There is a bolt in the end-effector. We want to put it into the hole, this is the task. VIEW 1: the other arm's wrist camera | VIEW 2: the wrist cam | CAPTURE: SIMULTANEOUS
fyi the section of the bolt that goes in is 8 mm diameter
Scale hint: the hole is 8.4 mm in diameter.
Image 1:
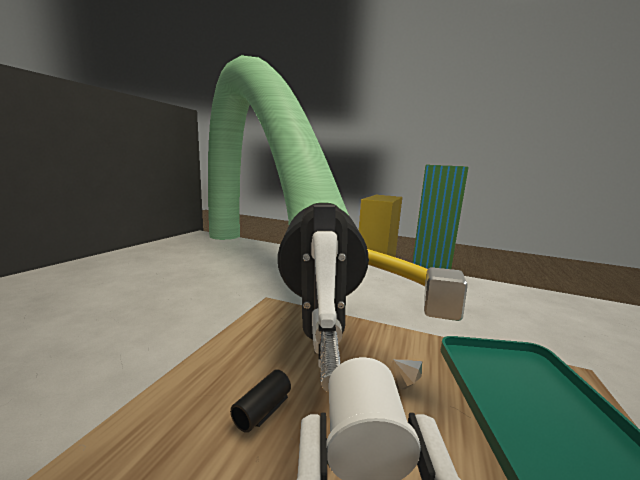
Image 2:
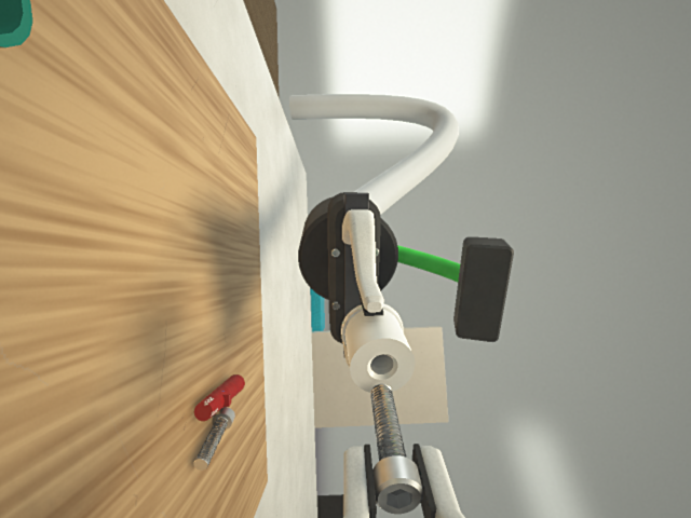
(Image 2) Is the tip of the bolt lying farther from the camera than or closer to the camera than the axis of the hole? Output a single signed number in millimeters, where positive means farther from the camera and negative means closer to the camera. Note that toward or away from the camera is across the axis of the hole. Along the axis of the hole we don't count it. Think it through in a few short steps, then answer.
Image 2: tip at (381, 392), hole at (382, 366)
Image 1: tip at (331, 383), hole at (361, 384)
Let g be the gap along the axis, d the offset away from image 2's camera, and s the offset to the right in image 2
s ≈ -2.9 mm
In image 2 it looks 8.1 mm out along the axis: 0.62 g + 0.78 d + 0.02 s = 8.1
In image 1 it looks -10.3 mm across the axis (right is positive): -0.9 d + 0.43 s = -10.3
Solving: g = 0.5 mm, d = 10.1 mm
Answer: 10.1
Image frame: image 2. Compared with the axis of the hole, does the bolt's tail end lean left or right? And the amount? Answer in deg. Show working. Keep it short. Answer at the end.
Tip at (381, 392)
30 mm back along its center line: (394, 471)
If it were straight, that would be at (401, 470)
The difference has a component of 6.7 px left
At about 3.69 px/mm, that's 6.7 / 3.69 = 1.8 mm
Its tail end leans asin(1.8 / 30) = 3° that way, so its tip points right
Answer: 3 degrees left
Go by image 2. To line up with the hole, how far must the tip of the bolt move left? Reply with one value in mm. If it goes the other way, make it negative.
-2.9
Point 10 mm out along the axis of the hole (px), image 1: (357, 364)
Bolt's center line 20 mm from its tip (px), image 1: (329, 349)
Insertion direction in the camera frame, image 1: [0.00, 0.31, -0.95]
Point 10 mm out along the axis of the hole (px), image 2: (388, 386)
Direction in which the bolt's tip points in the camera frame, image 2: [-0.01, -0.31, 0.95]
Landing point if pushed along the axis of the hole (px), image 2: (381, 391)
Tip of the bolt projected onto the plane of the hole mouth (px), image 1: (331, 384)
